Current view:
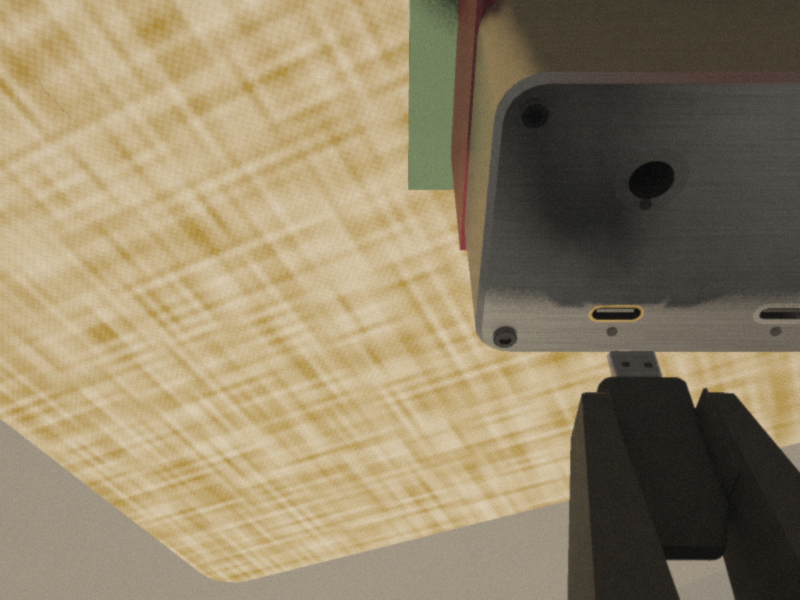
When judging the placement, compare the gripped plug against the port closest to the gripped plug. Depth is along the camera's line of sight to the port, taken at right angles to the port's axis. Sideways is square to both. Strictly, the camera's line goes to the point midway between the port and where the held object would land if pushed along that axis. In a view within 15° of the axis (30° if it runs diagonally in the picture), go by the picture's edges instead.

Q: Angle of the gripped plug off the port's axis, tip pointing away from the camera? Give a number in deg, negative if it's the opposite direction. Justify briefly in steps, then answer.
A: If it were straight, the gripped plug would be seen about 48° from end-on
It's seen about 50° from end-on
Its tail end leans 50 - 48 = 2° away from the camera, so its tip points towards the camera
Answer: -2
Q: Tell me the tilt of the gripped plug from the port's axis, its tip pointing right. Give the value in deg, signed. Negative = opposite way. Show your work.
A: Tip at (631, 354)
30 mm back along its center line: (676, 515)
If it were straight, that would be at (680, 510)
The difference has a component of 5.6 px left
At about 7.47 px/mm, that's 5.6 / 7.47 = 0.7 mm
Its tail end leans asin(0.7 / 30) = 1° that way, so its tip points right
Answer: 1
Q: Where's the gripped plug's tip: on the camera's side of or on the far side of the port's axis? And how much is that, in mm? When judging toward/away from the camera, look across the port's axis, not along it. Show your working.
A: Tip at (631, 354), port at (616, 313)
Gap along the axis ≈ 10.9 mm
Pushed straight in, it lands at (617, 310)
Its miss has a component of 2.4 px towards the camera
Scale that way ≈ 3.94 px/mm
Offset = 2.4 / 3.94 = 0.6 mm
Answer: 0.6 mm to the camera's side
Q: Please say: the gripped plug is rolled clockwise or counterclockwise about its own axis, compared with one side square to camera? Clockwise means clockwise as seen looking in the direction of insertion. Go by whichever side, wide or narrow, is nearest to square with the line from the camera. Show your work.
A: Across its tip, its midline runs from (606, 354) to (655, 354)
Square to the camera, that would run from (606, 360) to (655, 348)
So it's rolled about 22° clockwise
Answer: Clockwise
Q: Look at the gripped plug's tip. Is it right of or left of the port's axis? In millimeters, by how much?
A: 0.3 mm right
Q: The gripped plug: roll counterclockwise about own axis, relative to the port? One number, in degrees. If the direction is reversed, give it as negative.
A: 0
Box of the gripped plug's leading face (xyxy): [606, 349, 655, 359]
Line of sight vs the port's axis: 45°
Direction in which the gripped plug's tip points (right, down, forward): [0.01, -0.69, 0.72]
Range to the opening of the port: 14.0 cm
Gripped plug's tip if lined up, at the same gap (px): (630, 357)
